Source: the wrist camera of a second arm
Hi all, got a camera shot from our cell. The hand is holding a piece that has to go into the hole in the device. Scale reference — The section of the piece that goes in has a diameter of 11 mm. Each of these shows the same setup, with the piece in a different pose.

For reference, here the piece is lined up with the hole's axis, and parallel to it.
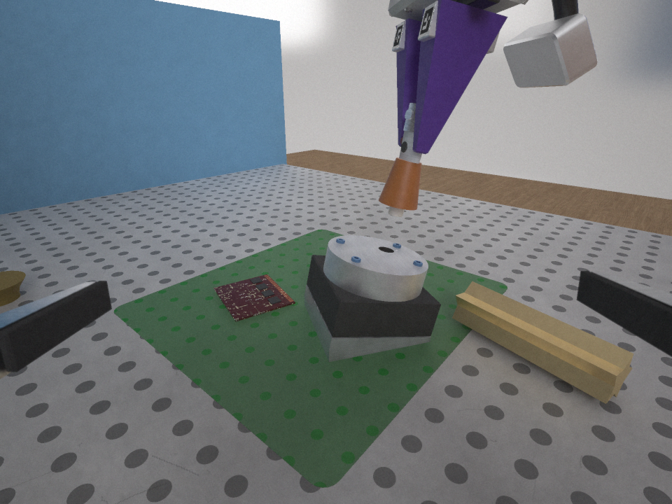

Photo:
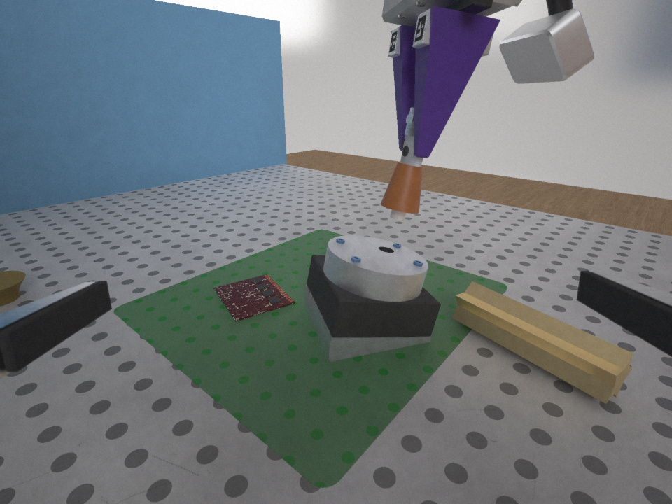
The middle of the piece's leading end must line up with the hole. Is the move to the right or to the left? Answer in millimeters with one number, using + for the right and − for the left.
-2.1

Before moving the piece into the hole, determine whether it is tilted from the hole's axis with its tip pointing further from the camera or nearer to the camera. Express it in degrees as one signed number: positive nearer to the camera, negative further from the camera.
+1.9
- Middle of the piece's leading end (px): (397, 218)

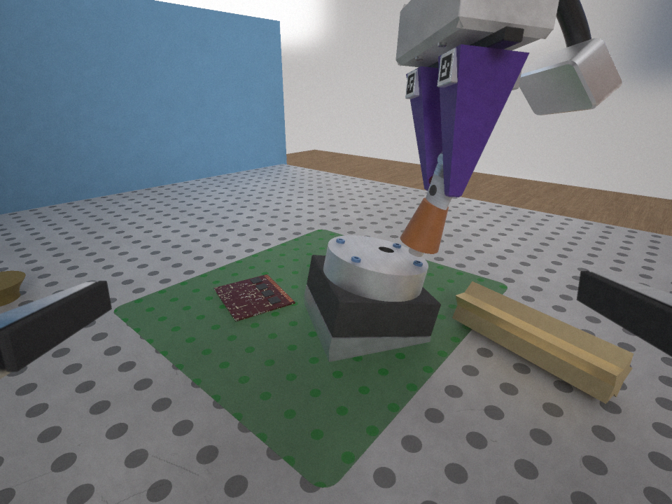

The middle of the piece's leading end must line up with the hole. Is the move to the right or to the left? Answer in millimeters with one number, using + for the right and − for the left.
-21.3

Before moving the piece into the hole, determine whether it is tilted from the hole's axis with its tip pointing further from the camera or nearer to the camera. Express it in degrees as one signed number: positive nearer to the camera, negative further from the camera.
-5.1
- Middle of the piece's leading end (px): (415, 253)

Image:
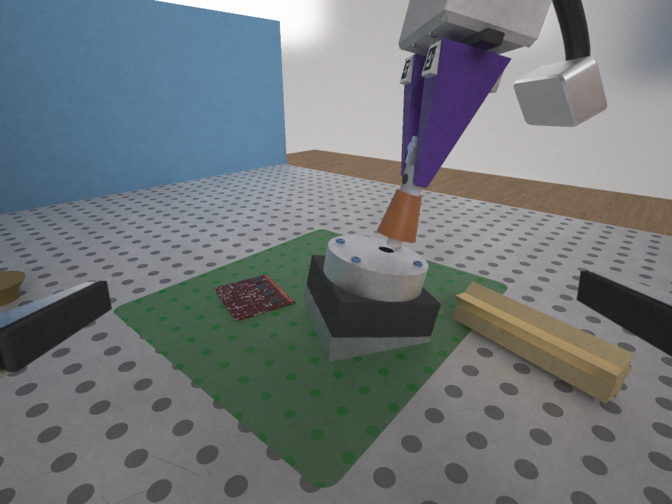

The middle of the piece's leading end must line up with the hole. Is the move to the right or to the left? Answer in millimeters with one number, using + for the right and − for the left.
-4.2

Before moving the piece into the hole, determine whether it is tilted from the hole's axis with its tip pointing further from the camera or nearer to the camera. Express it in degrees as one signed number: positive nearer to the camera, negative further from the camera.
+1.9
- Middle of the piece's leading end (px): (393, 245)

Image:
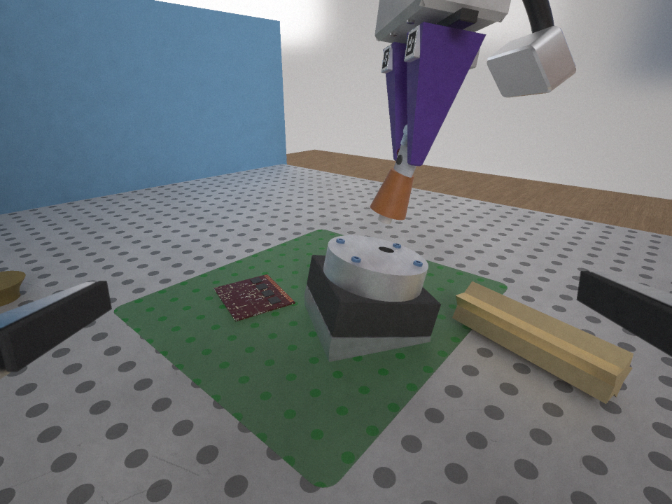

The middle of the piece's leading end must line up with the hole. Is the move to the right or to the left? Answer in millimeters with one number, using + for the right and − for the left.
+6.7

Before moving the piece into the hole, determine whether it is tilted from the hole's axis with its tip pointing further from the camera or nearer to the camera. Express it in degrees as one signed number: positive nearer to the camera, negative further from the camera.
-3.1
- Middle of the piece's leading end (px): (384, 221)

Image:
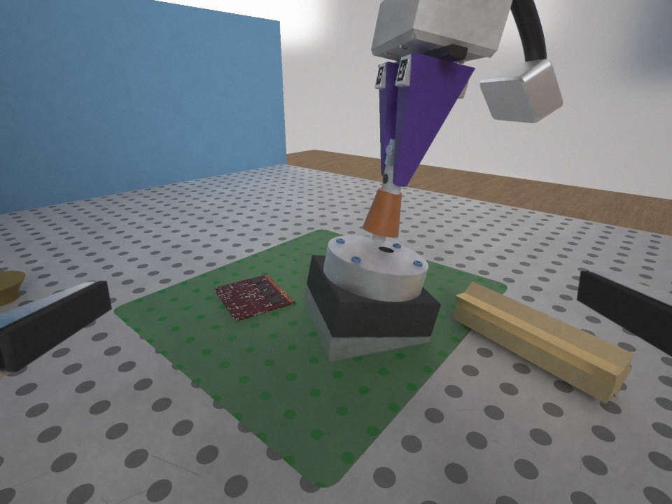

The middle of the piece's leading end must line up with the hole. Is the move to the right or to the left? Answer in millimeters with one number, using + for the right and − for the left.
+7.8

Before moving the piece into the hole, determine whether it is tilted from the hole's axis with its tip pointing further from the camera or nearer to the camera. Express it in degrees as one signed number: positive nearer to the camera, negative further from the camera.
0.0
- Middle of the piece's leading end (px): (378, 240)

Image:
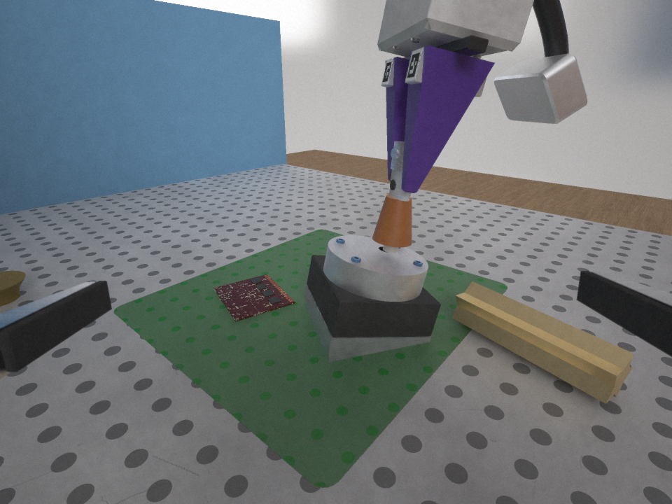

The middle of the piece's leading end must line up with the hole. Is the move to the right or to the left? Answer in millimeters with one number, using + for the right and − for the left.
-3.1

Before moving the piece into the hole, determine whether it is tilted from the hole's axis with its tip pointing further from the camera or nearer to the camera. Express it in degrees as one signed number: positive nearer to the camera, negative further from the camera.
-1.8
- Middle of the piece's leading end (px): (390, 250)
